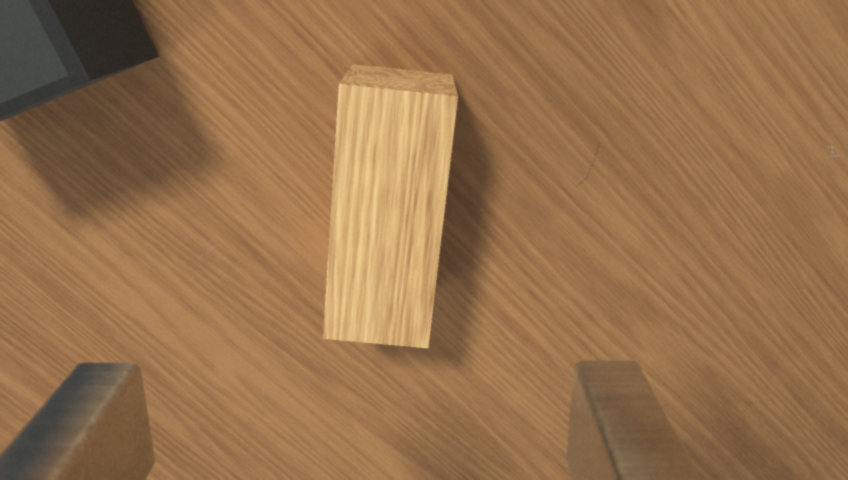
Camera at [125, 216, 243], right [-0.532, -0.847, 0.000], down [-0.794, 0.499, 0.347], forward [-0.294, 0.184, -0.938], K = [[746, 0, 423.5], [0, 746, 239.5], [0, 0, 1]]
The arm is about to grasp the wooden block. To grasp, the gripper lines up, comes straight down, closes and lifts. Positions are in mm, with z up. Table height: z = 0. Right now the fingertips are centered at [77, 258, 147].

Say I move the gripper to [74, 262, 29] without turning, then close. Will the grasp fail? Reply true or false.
false
